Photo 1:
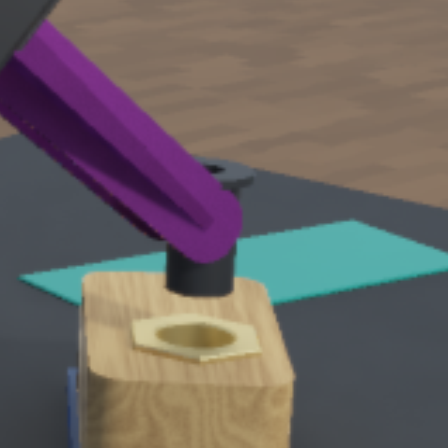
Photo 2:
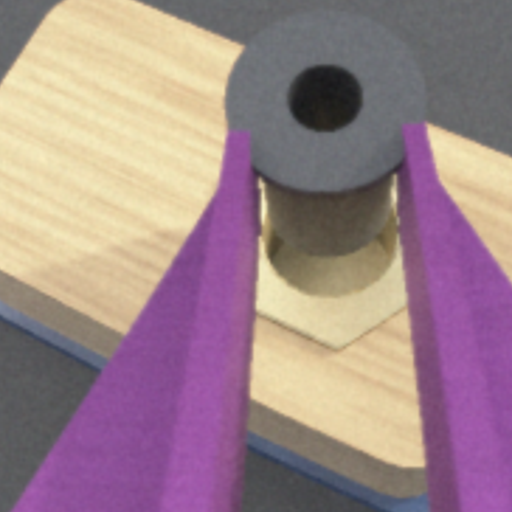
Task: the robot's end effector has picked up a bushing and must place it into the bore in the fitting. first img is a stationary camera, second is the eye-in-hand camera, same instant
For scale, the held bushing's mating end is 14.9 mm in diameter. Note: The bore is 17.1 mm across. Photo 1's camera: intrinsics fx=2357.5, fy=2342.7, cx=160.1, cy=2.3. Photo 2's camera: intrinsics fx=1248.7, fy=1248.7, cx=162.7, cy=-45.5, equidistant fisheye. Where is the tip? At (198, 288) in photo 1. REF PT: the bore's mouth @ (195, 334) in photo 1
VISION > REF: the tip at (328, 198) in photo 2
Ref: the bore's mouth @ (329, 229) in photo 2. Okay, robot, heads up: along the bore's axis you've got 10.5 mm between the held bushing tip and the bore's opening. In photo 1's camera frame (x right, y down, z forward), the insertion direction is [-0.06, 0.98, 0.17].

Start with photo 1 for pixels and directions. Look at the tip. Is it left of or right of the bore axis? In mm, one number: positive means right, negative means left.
0
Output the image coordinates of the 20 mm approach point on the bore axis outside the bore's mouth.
(201, 245)
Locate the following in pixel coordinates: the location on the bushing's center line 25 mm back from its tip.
(206, 175)
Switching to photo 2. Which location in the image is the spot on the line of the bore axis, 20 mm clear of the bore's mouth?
(327, 165)
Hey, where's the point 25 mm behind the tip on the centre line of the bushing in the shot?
(325, 104)
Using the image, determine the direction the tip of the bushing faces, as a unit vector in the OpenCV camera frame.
[0.13, 0.55, 0.83]
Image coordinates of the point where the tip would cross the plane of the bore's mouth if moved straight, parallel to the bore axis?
(329, 229)
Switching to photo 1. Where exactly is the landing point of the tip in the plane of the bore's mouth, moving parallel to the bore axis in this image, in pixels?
(195, 334)
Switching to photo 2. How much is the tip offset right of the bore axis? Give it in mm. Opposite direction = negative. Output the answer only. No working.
0
